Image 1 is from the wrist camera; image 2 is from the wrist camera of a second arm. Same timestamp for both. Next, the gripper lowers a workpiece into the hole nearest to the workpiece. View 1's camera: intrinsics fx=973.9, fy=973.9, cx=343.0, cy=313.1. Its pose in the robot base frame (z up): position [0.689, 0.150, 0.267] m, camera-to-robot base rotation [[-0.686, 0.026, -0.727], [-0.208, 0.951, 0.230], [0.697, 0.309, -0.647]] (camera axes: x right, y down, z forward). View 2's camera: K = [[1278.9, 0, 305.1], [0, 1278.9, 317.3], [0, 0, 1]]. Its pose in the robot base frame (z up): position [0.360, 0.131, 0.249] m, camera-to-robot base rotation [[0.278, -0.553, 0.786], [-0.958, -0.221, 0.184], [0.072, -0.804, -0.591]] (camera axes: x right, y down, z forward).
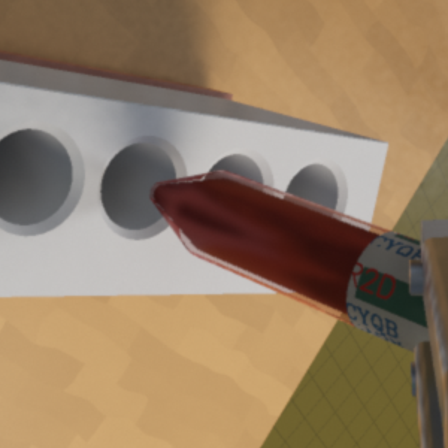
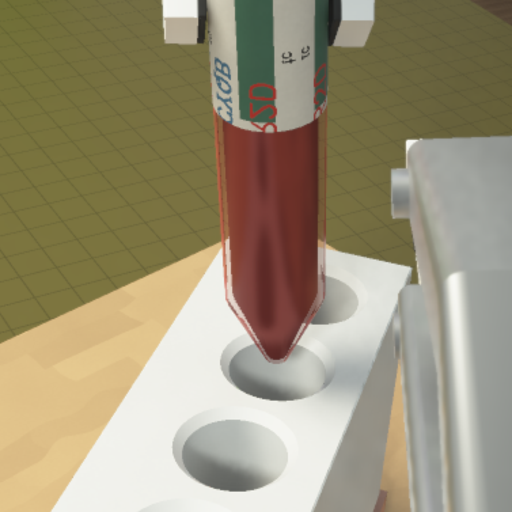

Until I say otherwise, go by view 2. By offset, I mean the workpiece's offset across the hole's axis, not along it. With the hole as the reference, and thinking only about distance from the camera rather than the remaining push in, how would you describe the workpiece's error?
Closer to the camera than the target
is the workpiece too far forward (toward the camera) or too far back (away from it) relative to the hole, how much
too far forward, 1.4 mm
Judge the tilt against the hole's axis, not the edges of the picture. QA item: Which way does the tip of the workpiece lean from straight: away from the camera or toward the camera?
The tip leans 7° away from the camera.
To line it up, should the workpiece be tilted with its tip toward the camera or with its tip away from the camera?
Tilt it 7° with its tip toward the camera.
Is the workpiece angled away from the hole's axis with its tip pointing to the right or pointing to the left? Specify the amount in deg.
4° right
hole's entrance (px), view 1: (144, 188)
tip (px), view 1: (157, 192)
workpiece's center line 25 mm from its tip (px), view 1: (238, 224)
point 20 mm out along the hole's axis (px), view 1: (197, 210)
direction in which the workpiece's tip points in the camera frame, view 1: [-0.78, -0.34, 0.53]
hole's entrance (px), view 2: (278, 363)
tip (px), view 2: (276, 355)
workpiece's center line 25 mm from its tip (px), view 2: (274, 262)
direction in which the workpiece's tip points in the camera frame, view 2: [0.00, 0.73, 0.69]
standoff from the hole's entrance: 3.2 mm
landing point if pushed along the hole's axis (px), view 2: (275, 367)
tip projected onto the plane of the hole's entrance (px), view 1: (149, 189)
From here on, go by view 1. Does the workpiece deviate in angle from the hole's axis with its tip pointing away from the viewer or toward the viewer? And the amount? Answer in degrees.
8° toward
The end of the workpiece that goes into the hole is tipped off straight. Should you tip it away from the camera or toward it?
away
